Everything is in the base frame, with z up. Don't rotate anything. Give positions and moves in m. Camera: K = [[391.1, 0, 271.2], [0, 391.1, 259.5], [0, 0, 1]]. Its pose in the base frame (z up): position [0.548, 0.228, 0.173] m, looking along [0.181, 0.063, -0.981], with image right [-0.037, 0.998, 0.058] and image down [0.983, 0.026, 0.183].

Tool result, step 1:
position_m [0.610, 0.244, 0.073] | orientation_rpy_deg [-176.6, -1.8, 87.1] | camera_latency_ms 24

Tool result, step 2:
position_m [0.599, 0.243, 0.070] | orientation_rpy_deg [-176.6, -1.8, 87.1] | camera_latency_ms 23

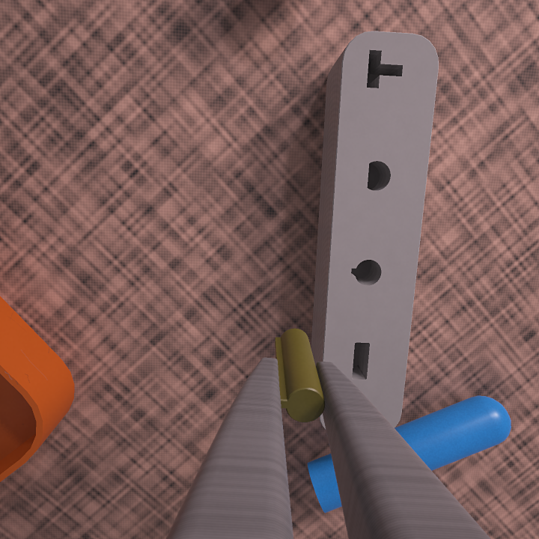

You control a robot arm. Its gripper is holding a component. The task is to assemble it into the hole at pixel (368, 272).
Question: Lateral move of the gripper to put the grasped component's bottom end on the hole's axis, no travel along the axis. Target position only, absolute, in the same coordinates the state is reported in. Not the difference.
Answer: [0.580, 0.274, 0.070]
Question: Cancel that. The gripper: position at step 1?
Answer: [0.610, 0.244, 0.073]
